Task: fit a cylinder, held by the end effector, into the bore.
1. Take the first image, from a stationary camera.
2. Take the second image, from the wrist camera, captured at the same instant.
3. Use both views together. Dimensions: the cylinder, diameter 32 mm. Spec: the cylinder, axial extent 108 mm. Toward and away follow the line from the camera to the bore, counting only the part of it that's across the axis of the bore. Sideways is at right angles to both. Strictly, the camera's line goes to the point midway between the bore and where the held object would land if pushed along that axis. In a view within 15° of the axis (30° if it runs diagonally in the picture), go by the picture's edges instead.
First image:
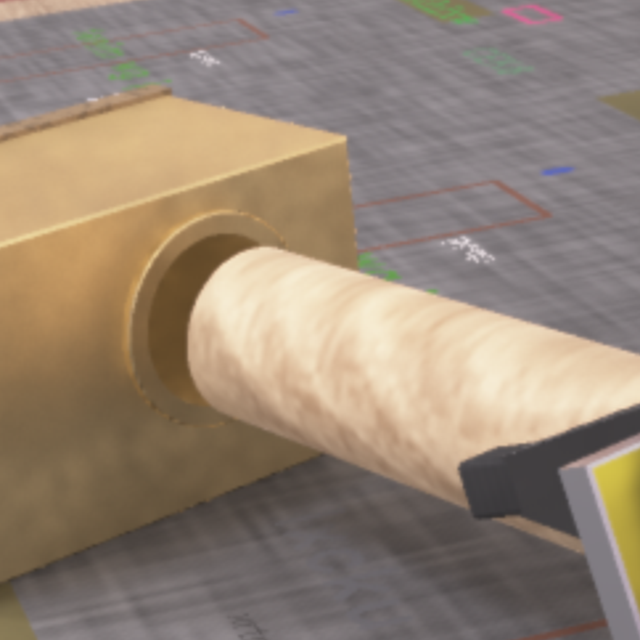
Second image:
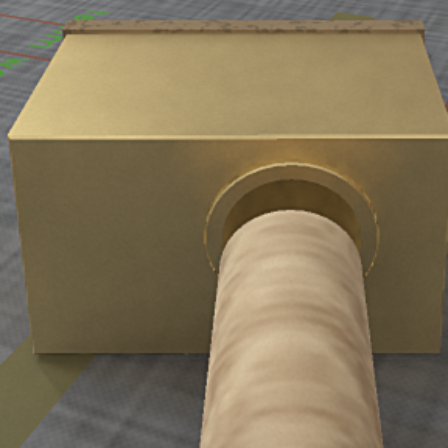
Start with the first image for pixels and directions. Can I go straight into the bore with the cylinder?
Yes. It's lined up and straight, so slide it straight in.

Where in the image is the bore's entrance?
(218, 319)

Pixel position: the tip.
(255, 332)

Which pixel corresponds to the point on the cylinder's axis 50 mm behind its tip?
(436, 394)

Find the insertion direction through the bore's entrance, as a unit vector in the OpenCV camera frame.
[-0.59, -0.07, 0.81]

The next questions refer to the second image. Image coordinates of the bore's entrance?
(291, 240)

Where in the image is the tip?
(290, 271)

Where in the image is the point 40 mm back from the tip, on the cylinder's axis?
(291, 406)

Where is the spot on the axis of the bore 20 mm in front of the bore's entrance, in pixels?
(291, 294)

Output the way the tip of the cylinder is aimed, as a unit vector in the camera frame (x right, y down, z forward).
[-0.01, -0.34, 0.94]

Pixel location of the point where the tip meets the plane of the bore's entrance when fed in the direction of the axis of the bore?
(290, 239)

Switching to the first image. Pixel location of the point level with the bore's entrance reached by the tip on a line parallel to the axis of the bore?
(217, 319)
